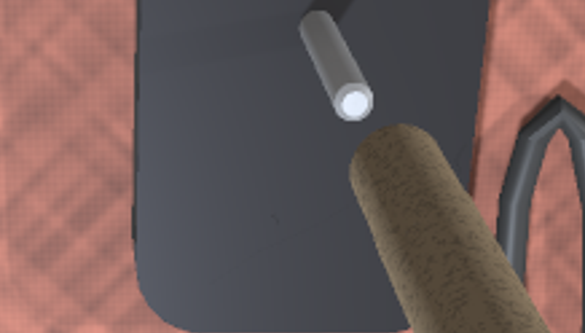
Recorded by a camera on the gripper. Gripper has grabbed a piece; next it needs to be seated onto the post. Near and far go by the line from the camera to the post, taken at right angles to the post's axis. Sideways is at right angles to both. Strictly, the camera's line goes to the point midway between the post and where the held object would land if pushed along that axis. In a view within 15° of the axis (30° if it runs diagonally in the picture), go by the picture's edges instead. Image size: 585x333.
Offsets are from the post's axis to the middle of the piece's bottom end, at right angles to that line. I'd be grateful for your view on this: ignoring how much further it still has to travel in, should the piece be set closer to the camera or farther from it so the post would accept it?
farther
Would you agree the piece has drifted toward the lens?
Yes
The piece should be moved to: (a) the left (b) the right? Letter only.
a
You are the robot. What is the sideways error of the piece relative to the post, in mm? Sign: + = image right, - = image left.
+0.9 mm
